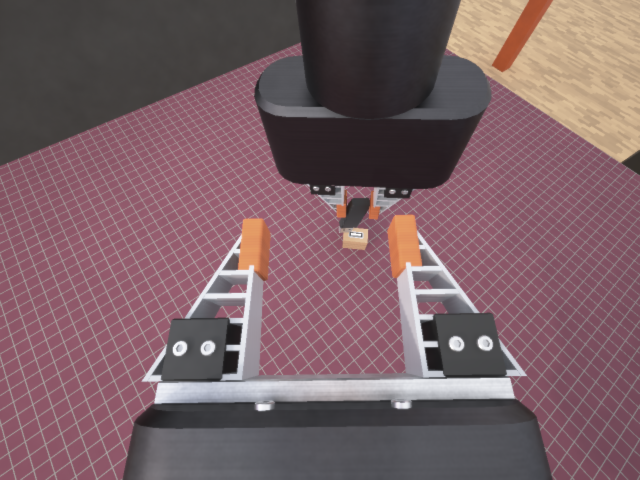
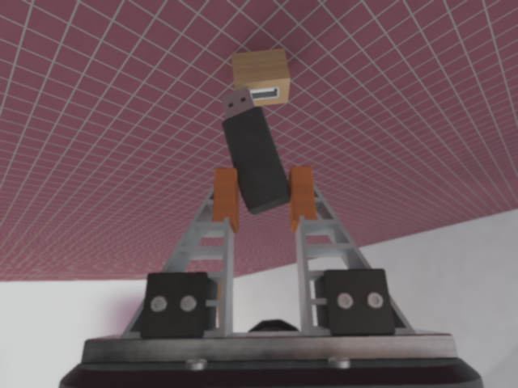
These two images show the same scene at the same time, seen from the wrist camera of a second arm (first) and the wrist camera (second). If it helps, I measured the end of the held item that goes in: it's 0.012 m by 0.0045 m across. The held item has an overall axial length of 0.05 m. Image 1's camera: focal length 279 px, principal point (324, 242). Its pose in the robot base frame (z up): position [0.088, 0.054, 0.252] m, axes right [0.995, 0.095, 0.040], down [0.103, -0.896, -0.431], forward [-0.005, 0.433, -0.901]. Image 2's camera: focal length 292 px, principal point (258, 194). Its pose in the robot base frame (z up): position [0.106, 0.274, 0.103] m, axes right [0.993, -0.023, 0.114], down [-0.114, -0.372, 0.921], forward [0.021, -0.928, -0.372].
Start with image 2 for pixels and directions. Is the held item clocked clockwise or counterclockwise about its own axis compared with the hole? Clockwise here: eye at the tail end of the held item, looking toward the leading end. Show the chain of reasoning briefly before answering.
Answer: Across its leading end, its midline runs from (222, 100) to (249, 88)
Matched to the hole, that would run from (221, 98) to (249, 91)
So it's rolled about 15° counterclockwise
Answer: Counterclockwise
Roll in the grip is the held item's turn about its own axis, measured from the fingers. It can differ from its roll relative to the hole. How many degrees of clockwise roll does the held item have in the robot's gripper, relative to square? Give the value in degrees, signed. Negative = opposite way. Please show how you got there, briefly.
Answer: Across its leading end, its midline runs from (222, 100) to (249, 88)
Square in the fingers, that would run from (221, 98) to (249, 91)
So it's rolled about 15° counterclockwise
Answer: -15
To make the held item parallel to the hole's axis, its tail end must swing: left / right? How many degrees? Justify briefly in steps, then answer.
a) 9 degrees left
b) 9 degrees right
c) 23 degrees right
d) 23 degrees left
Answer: Leading end at (235, 94)
30 mm back along its center line: (255, 157)
If it were straight, that would be at (242, 159)
The difference has a component of 12.9 px right
At about 2.73 px/mm, that's 12.9 / 2.73 = 4.7 mm
Its tail end leans asin(4.7 / 30) = 9° that way, so its leading end points left
Answer: a
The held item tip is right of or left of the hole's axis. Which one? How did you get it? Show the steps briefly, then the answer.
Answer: Leading end at (235, 94), hole at (262, 93)
Gap along the axis ≈ 1.3 mm
Pushed straight in, it lands at (235, 92)
Its miss has a component of 26.8 px left
Scale that way ≈ 2.44 px/mm
Offset = 26.8 / 2.44 = 11.0 mm
Answer: Left
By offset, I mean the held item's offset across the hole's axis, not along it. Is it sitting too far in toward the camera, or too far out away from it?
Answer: Too far in toward the camera
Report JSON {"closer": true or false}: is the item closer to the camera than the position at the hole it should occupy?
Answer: {"closer": true}
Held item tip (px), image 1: (344, 230)
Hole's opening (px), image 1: (356, 234)
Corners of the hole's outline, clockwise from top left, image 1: (349, 231), (362, 233), (362, 237), (349, 236)
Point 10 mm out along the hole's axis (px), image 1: (357, 229)
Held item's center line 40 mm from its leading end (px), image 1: (357, 208)
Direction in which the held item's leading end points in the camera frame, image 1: [-0.20, 0.41, 0.89]
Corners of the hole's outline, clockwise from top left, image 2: (247, 91), (277, 88), (277, 96), (248, 99)
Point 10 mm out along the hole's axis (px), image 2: (265, 113)
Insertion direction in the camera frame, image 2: [-0.11, -0.92, 0.37]
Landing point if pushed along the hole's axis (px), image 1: (344, 231)
